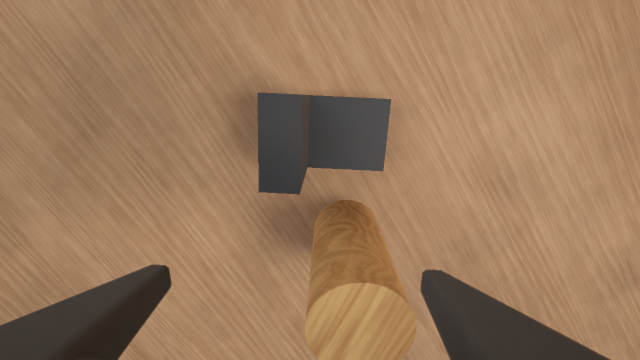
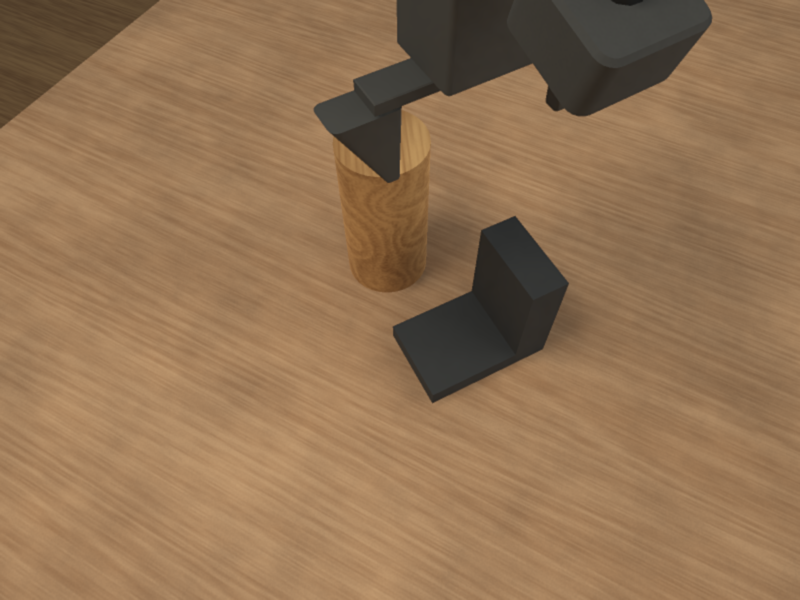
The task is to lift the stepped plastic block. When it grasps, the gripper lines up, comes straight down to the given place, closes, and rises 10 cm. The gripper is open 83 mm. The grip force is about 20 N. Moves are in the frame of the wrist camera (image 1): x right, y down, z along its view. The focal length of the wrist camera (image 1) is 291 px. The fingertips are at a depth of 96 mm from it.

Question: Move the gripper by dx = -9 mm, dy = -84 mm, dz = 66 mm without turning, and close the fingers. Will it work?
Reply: Yes
